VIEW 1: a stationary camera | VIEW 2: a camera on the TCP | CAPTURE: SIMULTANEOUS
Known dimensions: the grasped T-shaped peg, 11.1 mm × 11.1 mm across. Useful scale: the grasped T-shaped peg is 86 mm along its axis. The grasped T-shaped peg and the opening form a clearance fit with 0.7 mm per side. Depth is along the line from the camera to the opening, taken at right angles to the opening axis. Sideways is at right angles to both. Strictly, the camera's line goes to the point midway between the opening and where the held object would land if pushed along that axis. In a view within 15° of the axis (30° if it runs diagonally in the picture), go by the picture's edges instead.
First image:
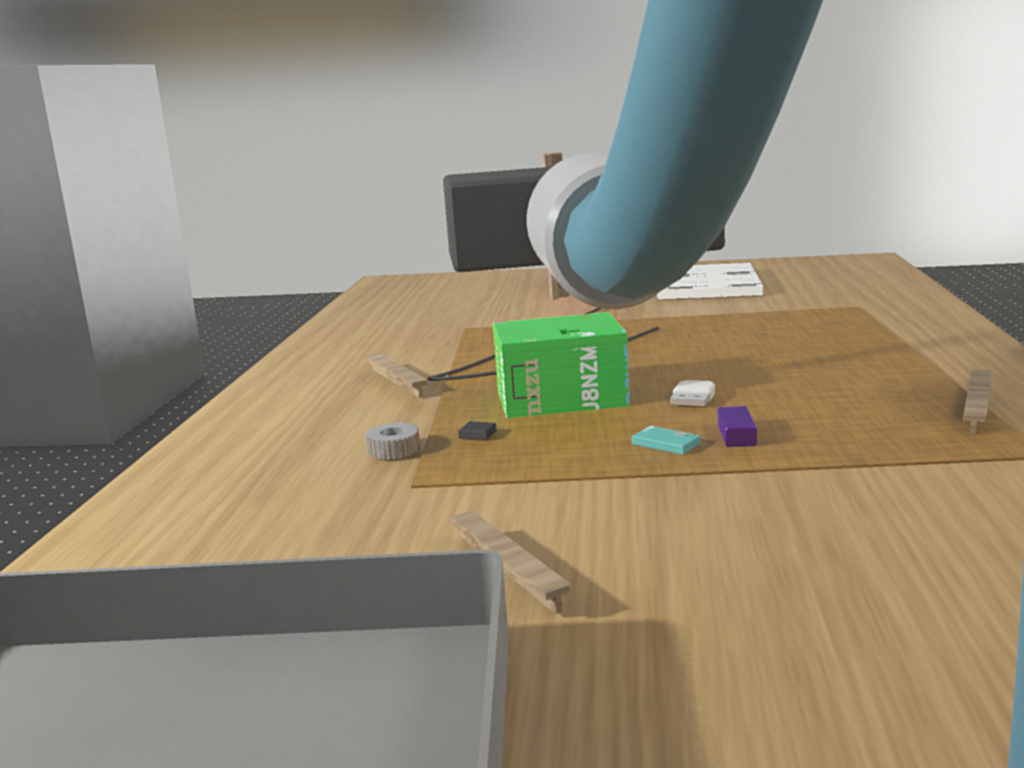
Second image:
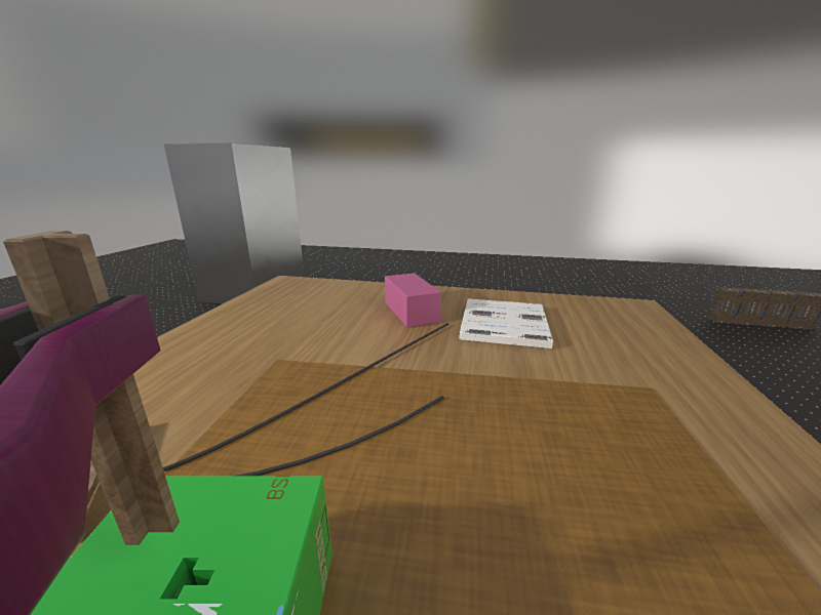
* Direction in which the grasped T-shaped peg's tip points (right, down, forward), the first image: [0.07, 0.95, 0.30]
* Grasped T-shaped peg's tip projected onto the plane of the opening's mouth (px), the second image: (175, 577)
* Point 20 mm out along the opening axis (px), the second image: (177, 532)
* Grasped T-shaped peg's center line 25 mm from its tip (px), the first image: (558, 256)
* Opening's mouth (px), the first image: (570, 331)
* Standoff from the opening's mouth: 21.8 mm
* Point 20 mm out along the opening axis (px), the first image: (568, 299)
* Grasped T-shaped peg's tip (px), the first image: (560, 297)
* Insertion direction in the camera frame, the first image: [0.07, 0.95, 0.30]
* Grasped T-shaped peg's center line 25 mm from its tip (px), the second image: (135, 462)
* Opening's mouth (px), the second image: (191, 577)
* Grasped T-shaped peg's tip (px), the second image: (158, 528)
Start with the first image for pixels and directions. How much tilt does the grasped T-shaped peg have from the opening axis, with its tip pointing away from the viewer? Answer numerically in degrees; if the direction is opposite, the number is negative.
0.0
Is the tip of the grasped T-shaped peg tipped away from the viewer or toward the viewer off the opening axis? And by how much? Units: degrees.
0.0 degrees
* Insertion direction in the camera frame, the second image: [0.00, 0.93, 0.36]
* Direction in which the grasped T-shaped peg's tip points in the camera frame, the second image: [0.00, 0.93, 0.36]
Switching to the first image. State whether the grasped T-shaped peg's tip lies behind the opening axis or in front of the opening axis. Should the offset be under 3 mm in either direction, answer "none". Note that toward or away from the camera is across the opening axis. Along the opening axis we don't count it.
none
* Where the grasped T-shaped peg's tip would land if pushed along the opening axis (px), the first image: (562, 331)
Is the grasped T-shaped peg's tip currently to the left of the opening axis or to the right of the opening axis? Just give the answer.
Left
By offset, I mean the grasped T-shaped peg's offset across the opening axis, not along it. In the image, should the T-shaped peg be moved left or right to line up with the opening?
Right
